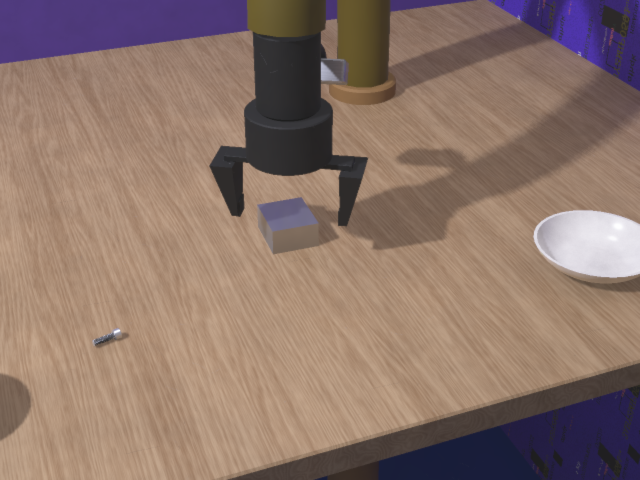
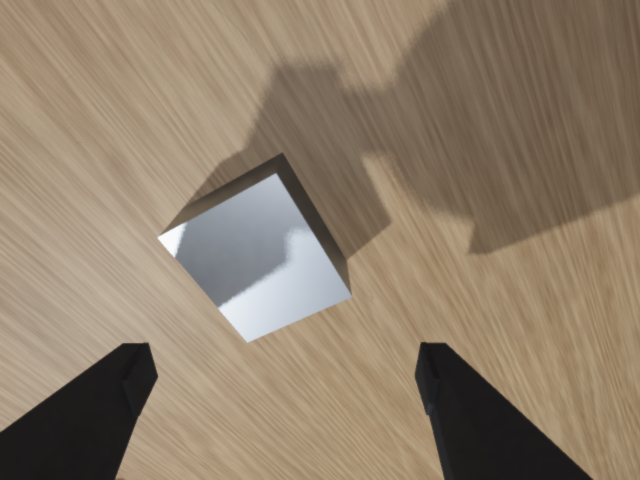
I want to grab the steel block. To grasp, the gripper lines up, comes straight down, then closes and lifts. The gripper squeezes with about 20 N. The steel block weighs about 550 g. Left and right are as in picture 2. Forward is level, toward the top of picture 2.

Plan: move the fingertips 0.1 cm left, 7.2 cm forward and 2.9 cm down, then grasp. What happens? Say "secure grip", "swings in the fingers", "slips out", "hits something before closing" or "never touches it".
slips out

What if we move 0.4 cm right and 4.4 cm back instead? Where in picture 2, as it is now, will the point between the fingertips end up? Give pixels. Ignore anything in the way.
[300, 434]
